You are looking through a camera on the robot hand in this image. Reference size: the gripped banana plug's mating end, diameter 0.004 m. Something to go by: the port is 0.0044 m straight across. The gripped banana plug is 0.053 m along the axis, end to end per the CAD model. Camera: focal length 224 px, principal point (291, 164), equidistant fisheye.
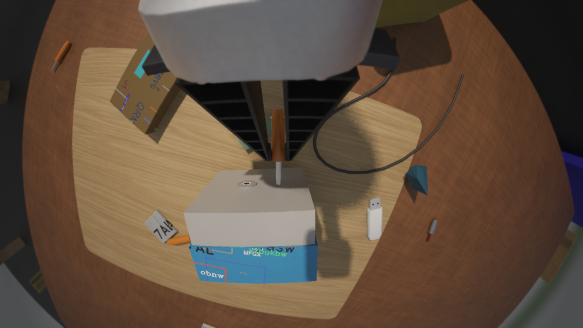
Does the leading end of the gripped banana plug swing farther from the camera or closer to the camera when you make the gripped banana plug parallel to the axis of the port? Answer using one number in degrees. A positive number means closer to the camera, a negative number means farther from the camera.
0

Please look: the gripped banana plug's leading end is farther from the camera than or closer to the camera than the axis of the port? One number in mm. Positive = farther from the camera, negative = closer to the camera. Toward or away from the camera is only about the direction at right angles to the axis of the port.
-8

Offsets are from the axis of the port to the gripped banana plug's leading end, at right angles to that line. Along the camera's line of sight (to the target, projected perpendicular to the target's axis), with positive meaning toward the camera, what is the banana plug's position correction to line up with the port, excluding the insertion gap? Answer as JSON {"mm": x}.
{"mm": -8}

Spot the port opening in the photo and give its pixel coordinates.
(246, 183)

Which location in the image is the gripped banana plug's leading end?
(278, 184)

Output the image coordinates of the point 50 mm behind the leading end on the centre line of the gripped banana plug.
(278, 113)

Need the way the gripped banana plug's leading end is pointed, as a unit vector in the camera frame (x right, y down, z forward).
[0.00, 0.97, 0.26]

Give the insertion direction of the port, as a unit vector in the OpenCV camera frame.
[0.03, 0.97, 0.26]

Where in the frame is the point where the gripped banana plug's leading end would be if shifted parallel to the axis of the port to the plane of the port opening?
(278, 184)

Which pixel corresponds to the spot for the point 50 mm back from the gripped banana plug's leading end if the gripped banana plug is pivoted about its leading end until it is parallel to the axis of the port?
(275, 113)

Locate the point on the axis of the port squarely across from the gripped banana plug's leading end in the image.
(246, 183)
